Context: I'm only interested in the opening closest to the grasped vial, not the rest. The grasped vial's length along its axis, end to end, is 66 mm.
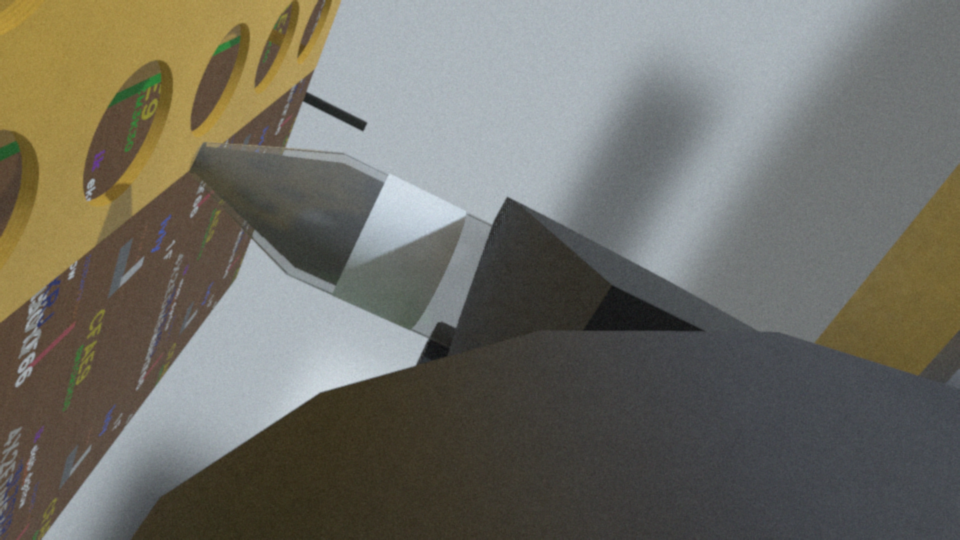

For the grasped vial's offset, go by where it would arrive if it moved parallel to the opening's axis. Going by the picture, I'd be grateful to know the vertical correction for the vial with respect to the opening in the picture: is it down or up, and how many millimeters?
Down, 1 mm

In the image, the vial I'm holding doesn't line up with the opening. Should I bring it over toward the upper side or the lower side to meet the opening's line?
lower
